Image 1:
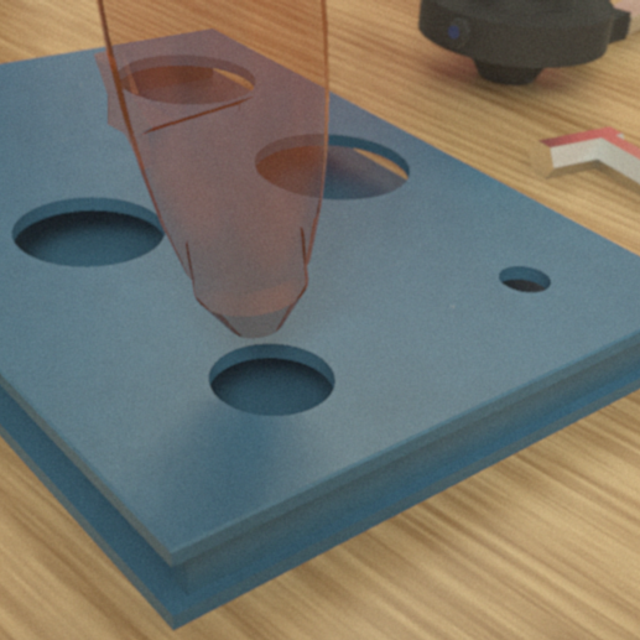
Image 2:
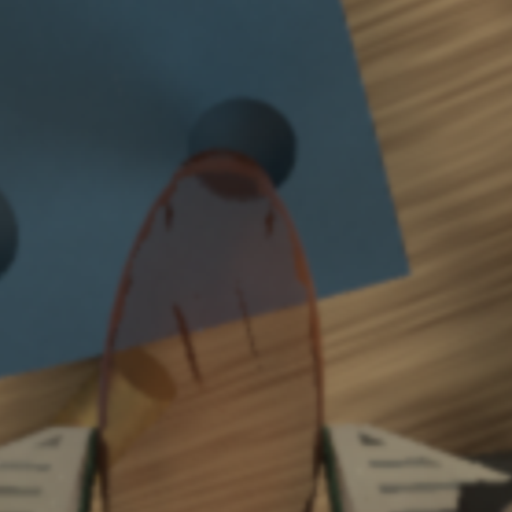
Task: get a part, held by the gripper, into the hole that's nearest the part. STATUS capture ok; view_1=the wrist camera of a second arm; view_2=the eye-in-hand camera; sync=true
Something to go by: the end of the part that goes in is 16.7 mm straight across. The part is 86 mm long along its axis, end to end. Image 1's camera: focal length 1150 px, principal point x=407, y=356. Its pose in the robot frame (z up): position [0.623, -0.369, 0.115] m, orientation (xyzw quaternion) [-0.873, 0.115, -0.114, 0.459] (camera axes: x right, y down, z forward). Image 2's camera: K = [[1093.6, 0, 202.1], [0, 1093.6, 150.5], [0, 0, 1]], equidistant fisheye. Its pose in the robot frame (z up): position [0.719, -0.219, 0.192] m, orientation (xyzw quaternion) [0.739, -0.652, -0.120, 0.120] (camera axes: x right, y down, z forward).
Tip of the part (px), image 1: x=256, y=322
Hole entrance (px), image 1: x=272, y=378
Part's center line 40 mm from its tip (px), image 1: x=222, y=66
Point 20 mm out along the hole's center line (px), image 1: x=276, y=262
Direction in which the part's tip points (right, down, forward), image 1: [0.03, 0.81, 0.59]
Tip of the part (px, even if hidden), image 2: x=221, y=175
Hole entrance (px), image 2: x=242, y=150
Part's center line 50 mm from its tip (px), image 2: x=213, y=361
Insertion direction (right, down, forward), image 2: [0.02, -0.33, 0.94]
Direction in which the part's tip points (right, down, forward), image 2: [0.03, -0.46, 0.89]
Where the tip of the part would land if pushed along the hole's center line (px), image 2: x=221, y=158
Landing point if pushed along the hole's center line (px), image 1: x=255, y=367
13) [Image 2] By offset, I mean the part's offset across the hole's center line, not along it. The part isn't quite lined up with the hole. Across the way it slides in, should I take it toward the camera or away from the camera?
toward
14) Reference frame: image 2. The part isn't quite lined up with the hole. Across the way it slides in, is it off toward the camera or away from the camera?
away
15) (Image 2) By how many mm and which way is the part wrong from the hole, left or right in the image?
3.6 mm left
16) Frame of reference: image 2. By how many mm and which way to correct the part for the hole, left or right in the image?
3.6 mm right
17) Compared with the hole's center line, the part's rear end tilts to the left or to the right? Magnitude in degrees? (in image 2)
Left, 1°
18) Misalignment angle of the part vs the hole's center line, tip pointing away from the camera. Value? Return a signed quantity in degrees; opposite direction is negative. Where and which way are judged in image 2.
-8
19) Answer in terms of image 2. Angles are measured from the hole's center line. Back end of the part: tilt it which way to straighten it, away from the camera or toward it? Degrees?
Toward the camera, 8°
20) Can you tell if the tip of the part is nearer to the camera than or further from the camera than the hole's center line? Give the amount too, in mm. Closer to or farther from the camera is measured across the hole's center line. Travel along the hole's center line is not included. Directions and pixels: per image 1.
Further, 2.8 mm
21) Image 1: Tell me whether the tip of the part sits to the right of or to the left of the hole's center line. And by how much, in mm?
Left, 2.6 mm
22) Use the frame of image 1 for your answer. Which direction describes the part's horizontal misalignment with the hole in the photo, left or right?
Left
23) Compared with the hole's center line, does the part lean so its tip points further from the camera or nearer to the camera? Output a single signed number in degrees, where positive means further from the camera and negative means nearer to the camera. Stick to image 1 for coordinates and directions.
2
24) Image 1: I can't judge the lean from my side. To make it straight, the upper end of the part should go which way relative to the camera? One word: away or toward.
away
